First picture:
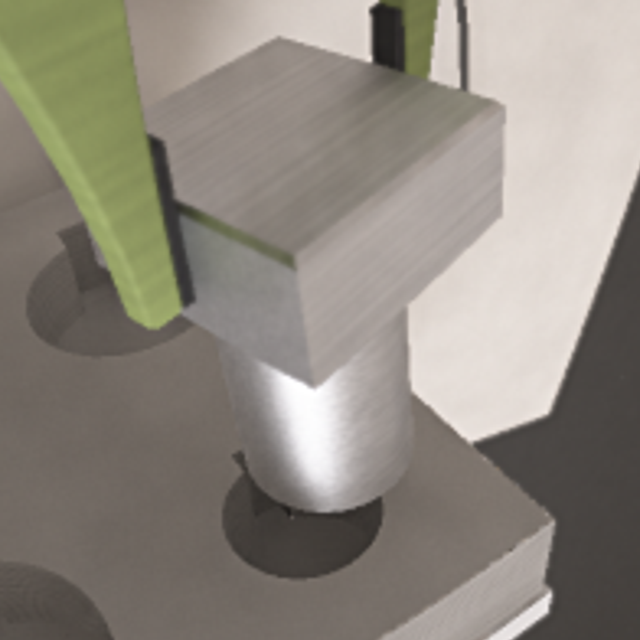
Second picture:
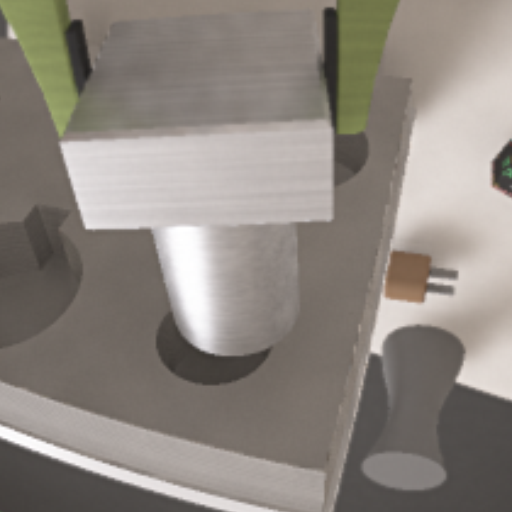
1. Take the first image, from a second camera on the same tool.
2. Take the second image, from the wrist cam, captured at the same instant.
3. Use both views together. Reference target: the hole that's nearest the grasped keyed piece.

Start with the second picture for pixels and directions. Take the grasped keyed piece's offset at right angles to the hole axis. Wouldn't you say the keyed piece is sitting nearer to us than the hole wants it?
Yes
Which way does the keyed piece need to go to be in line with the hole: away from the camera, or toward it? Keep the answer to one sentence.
It needs to go away from the camera.
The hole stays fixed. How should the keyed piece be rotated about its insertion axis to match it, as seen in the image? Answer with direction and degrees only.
clockwise 16 degrees
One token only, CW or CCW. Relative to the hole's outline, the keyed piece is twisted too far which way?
CCW
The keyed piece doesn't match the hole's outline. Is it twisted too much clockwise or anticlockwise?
anticlockwise
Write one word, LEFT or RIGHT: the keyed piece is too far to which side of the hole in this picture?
RIGHT
